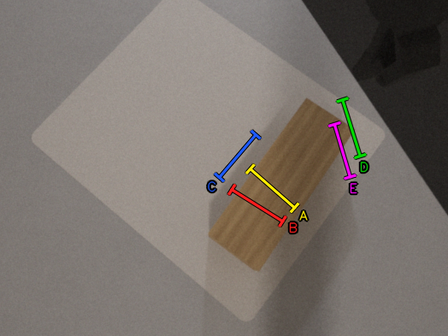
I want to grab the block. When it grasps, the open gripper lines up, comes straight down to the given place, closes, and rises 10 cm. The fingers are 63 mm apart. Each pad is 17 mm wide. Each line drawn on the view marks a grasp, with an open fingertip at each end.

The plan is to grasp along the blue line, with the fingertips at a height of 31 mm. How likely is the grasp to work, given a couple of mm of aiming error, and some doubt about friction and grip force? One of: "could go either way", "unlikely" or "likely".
unlikely
